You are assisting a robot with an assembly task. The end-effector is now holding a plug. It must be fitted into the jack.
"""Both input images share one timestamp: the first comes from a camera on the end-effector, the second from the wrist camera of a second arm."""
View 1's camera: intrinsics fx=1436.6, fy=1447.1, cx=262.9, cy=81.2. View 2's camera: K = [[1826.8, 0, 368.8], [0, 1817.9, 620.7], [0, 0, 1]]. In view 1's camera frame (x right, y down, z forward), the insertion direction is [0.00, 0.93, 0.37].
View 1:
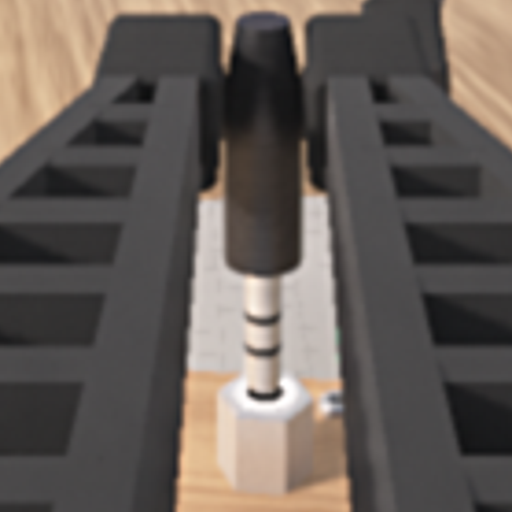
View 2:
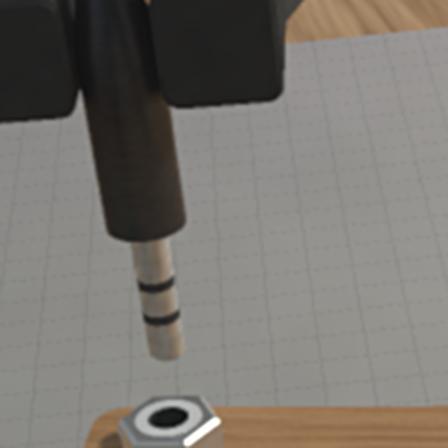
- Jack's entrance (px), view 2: [168, 418]
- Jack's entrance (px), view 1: [265, 392]
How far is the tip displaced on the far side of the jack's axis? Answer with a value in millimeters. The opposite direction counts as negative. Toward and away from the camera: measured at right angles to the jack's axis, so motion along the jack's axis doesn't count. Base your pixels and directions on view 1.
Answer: -4.9
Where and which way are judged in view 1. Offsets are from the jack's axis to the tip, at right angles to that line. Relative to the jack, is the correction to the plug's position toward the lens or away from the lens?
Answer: Away from the lens
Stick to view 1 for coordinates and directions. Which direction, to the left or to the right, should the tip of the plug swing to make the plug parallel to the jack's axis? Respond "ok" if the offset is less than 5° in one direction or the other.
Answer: ok
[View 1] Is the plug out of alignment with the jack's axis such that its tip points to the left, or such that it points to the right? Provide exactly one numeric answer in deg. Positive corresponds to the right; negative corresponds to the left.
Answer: 0
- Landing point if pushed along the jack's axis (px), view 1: [263, 420]
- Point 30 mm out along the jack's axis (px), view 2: [118, 123]
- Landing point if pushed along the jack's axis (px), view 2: [173, 390]
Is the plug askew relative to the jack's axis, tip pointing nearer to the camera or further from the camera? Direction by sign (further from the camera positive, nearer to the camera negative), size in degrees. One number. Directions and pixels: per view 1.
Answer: 0
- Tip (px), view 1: [263, 385]
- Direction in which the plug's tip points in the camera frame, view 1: [0.00, 0.93, 0.37]
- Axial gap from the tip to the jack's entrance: 4.1 mm
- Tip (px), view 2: [167, 355]
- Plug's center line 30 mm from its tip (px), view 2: [118, 55]
